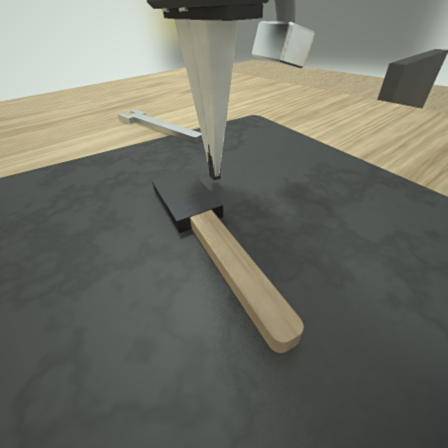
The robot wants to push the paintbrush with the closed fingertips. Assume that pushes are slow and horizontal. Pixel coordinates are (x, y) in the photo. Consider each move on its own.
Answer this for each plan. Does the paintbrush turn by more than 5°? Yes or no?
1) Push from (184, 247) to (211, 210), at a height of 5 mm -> No
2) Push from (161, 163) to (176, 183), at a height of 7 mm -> No
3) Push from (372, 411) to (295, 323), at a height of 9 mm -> No
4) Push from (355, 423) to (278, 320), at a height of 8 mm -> No
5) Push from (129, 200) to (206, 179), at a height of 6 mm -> Yes
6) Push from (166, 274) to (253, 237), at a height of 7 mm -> Yes
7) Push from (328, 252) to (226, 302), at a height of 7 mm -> Yes
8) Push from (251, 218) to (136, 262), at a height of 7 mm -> Yes
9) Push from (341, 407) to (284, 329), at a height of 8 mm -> No
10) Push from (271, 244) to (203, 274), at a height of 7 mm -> Yes
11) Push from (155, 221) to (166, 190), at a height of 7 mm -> Yes
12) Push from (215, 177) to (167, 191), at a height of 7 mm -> Yes
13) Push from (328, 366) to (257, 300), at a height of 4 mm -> No
